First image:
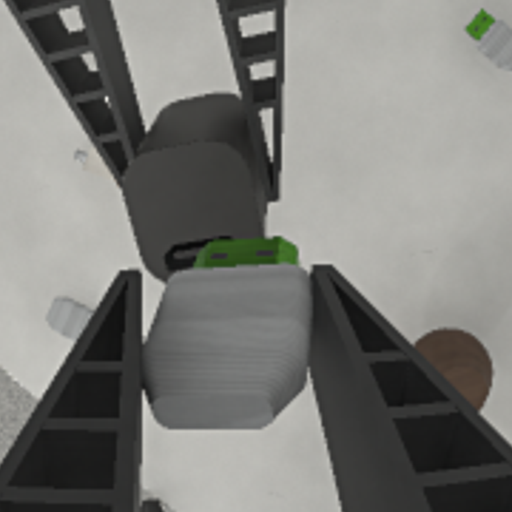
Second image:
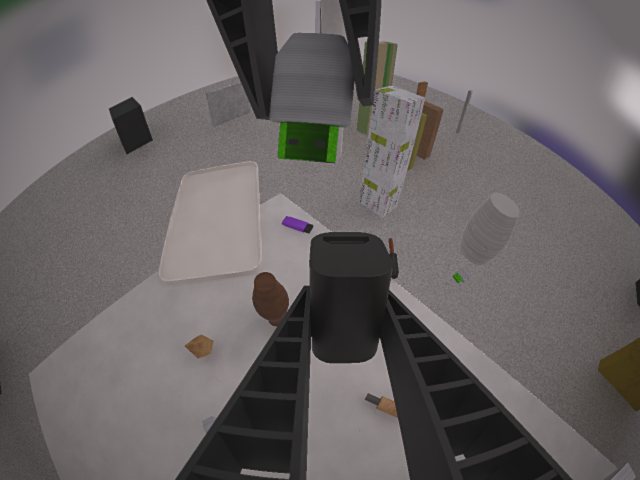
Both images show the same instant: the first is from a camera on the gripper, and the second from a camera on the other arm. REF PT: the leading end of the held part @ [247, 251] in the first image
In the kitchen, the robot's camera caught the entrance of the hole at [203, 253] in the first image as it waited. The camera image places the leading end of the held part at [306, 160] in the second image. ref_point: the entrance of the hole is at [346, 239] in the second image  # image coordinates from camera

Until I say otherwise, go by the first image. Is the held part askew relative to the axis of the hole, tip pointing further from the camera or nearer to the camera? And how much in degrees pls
nearer, 7°
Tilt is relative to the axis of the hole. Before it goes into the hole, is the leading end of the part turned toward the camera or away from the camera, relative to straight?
toward
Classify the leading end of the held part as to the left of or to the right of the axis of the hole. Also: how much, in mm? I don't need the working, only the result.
right, 6.8 mm
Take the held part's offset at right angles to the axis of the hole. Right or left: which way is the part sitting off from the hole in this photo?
right
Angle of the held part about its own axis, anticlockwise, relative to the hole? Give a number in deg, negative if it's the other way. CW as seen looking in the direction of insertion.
-4
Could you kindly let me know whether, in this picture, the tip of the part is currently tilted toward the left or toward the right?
The tip is tilted toward the right.
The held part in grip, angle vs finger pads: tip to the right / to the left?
right
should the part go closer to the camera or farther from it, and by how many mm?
farther from the camera, 14.5 mm
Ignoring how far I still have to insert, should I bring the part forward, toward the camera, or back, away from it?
I should bring it back.
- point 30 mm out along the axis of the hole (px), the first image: [182, 343]
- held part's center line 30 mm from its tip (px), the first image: [213, 402]
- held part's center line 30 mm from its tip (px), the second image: [317, 43]
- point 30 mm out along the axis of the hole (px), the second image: [350, 142]
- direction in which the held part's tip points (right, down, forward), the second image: [-0.09, 0.93, 0.35]
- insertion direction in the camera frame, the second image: [0.00, 0.90, 0.44]
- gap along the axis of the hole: 26.4 mm
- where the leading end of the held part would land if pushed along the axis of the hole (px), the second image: [308, 257]
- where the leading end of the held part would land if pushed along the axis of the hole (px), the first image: [254, 184]
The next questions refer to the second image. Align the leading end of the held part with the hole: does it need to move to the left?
no
